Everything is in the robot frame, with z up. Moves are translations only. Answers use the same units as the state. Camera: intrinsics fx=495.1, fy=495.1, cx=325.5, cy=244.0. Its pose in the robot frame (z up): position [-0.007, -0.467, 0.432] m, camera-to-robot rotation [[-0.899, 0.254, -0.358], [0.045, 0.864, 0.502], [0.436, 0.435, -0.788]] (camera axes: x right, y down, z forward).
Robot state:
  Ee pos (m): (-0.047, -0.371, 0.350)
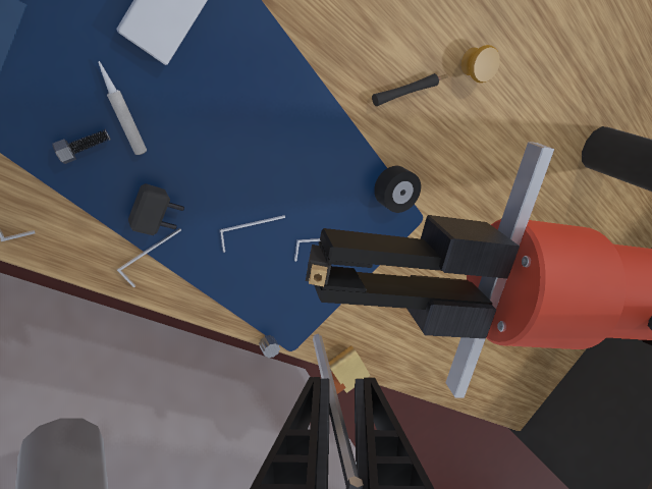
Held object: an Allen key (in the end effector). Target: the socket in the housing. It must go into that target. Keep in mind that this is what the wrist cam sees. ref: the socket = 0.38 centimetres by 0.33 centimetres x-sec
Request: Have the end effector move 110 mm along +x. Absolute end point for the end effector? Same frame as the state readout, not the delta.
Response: (0.063, -0.371, 0.350)
